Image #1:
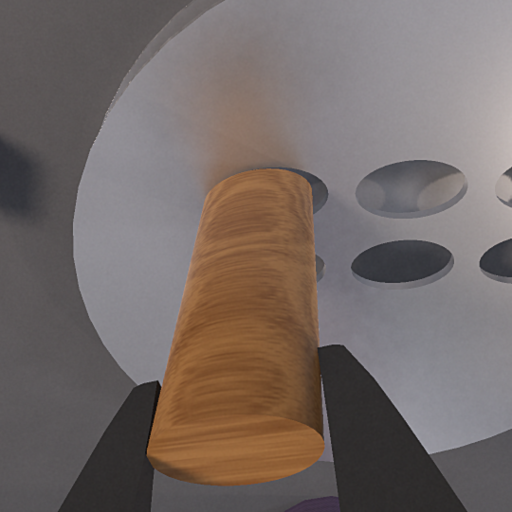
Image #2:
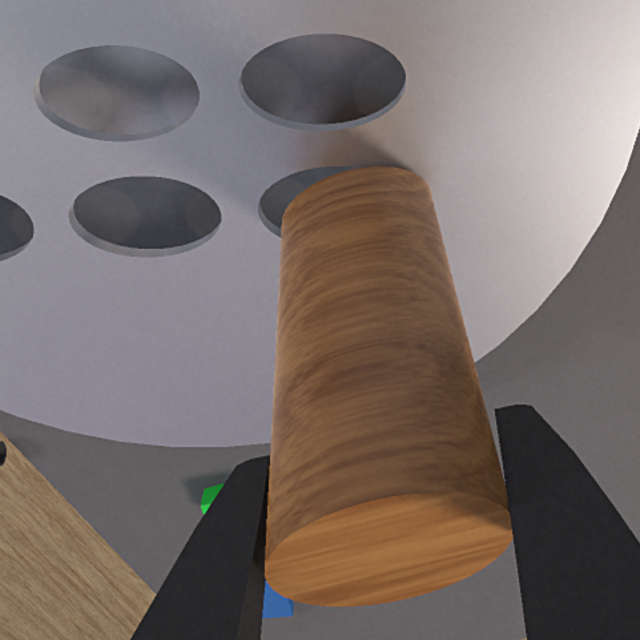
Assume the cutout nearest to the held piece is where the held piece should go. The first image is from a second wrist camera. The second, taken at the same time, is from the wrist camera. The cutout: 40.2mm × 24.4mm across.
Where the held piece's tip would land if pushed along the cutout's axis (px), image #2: [356, 208]
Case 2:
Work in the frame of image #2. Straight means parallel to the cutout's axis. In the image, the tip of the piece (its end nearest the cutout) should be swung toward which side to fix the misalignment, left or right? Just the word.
right
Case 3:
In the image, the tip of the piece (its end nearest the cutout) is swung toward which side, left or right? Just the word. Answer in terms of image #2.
left
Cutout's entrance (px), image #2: [334, 208]
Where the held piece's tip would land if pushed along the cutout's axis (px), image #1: [257, 197]
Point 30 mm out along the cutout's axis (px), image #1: [277, 245]
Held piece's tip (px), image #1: [257, 199]
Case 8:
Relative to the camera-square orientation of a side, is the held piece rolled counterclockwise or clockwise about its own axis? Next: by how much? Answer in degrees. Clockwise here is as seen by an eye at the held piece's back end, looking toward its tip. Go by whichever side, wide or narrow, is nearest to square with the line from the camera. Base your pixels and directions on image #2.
Counterclockwise, 12.0 degrees
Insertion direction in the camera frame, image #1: [0.00, -0.57, 0.82]
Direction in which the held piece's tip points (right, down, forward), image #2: [-0.07, -0.53, 0.84]
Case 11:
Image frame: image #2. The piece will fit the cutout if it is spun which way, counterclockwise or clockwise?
clockwise
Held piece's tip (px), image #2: [356, 211]
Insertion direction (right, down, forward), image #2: [0.00, -0.53, 0.85]
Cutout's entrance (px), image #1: [272, 197]
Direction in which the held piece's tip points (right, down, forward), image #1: [0.07, -0.57, 0.82]
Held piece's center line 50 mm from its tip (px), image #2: [367, 328]
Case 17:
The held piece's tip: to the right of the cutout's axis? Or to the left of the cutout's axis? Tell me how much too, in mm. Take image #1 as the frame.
Left, 6 mm
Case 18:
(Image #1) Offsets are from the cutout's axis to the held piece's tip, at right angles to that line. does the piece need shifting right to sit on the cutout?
yes
